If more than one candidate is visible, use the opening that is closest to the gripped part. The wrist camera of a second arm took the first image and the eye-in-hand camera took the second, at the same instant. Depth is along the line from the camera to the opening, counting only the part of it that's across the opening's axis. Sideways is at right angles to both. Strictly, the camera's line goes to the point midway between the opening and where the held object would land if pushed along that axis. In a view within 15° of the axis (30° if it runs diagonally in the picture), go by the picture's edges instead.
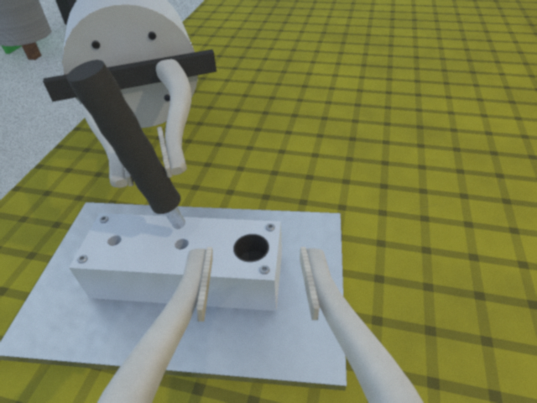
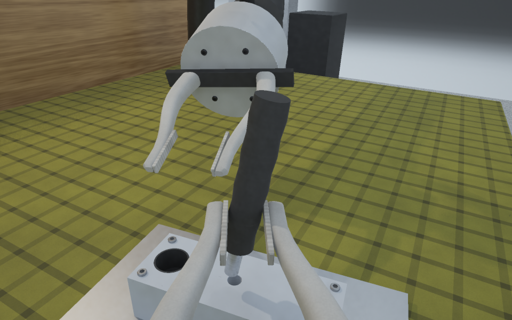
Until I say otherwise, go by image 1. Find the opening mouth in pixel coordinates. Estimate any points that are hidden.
[181, 243]
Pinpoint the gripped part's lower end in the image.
[179, 224]
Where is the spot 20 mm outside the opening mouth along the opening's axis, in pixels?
[173, 218]
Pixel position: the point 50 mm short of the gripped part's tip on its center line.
[137, 154]
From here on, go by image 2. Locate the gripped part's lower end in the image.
[231, 271]
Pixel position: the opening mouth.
[234, 279]
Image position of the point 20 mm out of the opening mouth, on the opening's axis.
[234, 250]
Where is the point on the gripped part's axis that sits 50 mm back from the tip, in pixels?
[251, 187]
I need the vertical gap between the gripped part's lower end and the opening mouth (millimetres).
10.5 mm
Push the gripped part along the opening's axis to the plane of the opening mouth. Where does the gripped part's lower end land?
[231, 286]
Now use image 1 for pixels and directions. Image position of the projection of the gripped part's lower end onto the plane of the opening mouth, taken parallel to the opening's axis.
[183, 236]
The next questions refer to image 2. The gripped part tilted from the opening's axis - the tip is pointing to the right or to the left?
Left
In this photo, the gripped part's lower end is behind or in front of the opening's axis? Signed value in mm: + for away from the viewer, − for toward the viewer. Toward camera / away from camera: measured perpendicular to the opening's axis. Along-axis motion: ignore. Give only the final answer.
-4.8
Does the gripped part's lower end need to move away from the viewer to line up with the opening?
Yes
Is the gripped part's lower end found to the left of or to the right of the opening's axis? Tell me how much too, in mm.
Left, 1.7 mm
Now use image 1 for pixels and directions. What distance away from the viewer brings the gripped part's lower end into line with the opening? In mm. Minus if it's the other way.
-4.7
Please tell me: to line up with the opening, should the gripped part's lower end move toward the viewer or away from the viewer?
Toward
